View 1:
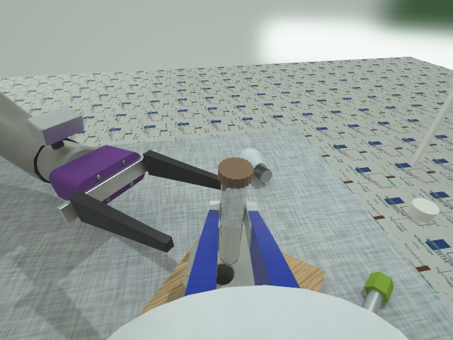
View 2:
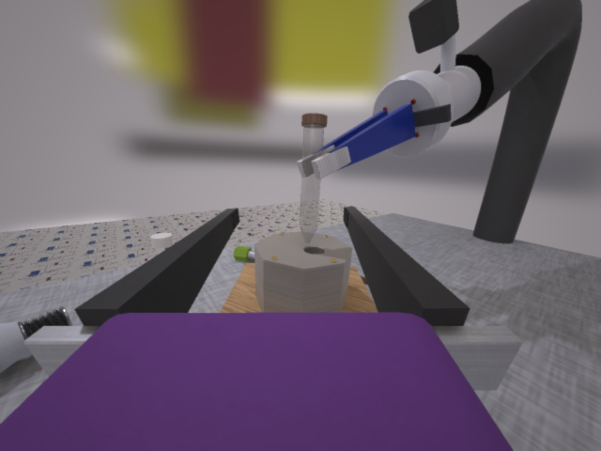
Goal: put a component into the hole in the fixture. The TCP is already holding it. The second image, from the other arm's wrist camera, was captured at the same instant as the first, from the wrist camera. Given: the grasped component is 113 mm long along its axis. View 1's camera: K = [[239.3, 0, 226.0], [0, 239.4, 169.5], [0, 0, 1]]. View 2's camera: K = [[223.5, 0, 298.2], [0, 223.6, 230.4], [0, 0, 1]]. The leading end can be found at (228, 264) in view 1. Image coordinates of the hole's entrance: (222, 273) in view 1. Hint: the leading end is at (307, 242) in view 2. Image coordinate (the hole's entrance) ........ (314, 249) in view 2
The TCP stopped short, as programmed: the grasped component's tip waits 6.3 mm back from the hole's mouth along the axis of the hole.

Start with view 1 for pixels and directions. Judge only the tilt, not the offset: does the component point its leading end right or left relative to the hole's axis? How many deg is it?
left, 2°
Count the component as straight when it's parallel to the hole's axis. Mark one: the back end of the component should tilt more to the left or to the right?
left
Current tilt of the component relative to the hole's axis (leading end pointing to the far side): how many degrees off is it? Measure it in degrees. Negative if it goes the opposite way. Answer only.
2
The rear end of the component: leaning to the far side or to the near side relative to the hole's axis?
near side
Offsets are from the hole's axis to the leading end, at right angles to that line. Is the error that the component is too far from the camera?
Yes
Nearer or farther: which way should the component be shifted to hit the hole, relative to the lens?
Nearer
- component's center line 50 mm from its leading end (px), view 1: (231, 230)
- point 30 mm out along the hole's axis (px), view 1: (222, 254)
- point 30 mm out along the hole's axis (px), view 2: (316, 220)
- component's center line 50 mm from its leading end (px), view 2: (310, 191)
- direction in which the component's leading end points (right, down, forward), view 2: [-0.04, 0.97, 0.25]
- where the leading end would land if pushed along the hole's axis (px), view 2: (307, 248)
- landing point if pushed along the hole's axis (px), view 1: (228, 268)
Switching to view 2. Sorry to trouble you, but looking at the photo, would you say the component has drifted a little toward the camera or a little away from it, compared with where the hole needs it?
away
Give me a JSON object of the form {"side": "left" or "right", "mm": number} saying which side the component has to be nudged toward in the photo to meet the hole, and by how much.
{"side": "right", "mm": 7.2}
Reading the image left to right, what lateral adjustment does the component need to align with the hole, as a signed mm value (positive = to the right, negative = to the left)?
+7.2 mm
